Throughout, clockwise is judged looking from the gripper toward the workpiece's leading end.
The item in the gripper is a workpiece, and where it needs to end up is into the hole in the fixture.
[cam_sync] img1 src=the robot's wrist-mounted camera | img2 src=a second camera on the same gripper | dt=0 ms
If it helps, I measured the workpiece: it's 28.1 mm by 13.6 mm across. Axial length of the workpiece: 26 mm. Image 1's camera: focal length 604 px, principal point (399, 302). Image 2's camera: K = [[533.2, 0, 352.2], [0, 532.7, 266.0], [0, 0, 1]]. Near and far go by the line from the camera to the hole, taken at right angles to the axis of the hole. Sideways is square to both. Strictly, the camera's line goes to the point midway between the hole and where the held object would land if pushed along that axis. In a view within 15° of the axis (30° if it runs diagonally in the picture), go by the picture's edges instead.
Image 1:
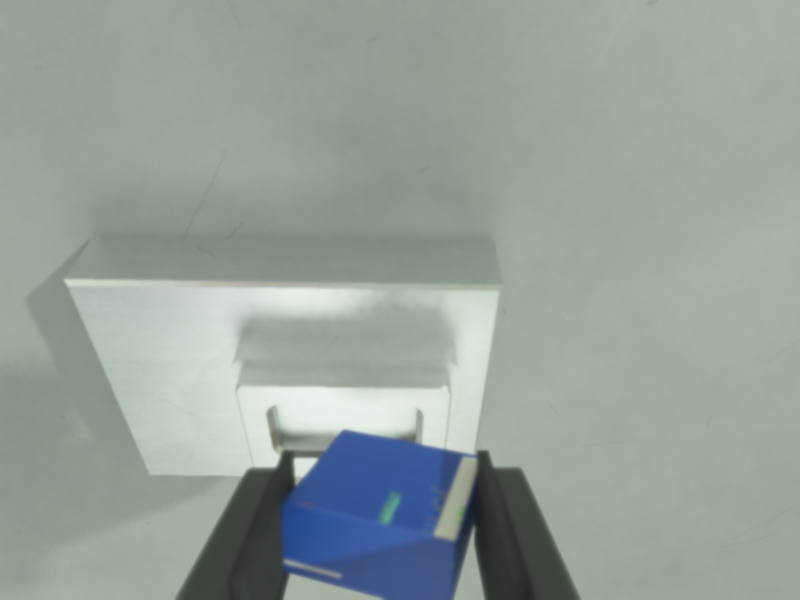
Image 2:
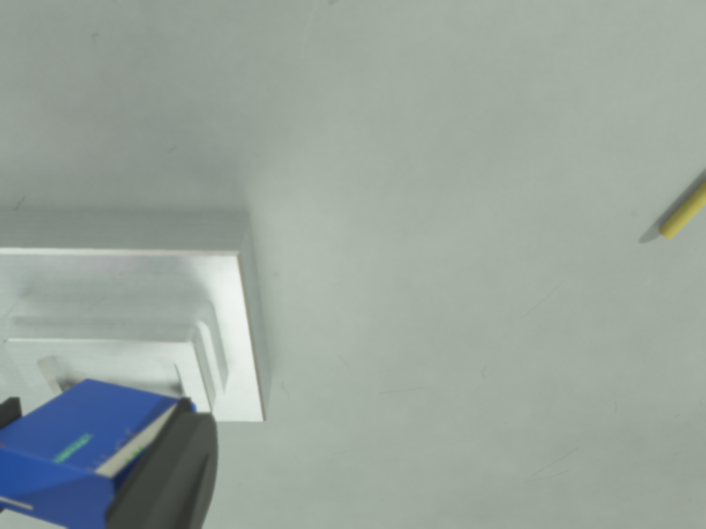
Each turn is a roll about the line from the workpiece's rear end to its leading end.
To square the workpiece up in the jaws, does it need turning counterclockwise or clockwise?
counterclockwise

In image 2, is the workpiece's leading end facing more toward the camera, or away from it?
away
